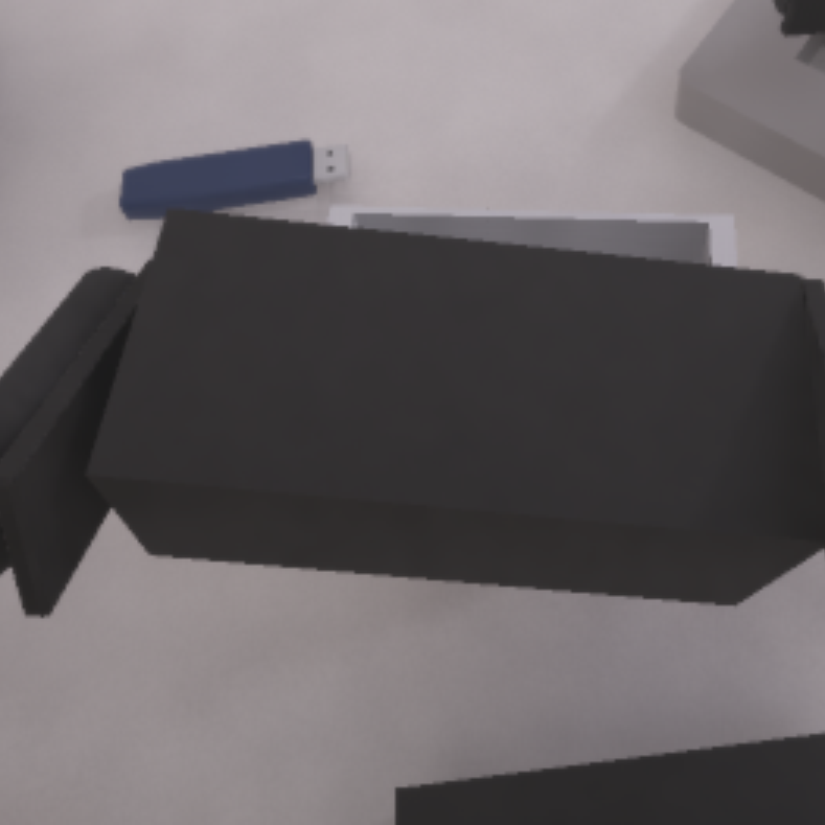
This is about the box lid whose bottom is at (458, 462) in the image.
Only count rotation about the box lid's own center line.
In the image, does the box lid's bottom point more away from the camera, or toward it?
Away

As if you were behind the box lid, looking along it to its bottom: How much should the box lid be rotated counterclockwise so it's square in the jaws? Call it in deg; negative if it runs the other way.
0
